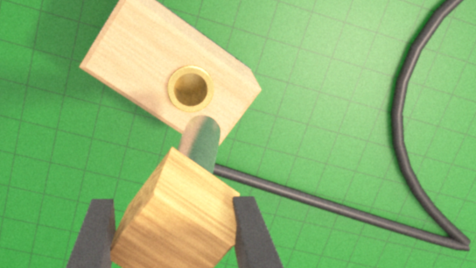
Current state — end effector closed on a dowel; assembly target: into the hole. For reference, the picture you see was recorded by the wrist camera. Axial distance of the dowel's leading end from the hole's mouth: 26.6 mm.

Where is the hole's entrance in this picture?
(190, 89)
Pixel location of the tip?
(203, 130)
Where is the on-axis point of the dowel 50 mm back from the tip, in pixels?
(184, 195)
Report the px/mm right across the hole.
2.6
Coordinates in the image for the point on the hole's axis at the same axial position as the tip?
(193, 110)
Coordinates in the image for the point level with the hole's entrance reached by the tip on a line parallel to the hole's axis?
(199, 107)
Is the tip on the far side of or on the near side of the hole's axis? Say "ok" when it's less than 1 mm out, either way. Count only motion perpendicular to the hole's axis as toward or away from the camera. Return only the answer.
Far side
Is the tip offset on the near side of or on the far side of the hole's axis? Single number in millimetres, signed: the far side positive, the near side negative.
7.6
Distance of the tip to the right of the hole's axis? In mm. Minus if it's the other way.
2.2
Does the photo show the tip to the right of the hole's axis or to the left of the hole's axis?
Right
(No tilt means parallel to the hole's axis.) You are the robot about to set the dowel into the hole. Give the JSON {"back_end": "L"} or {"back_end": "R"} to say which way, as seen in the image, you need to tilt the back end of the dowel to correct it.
{"back_end": "R"}
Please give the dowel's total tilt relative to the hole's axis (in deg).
9°
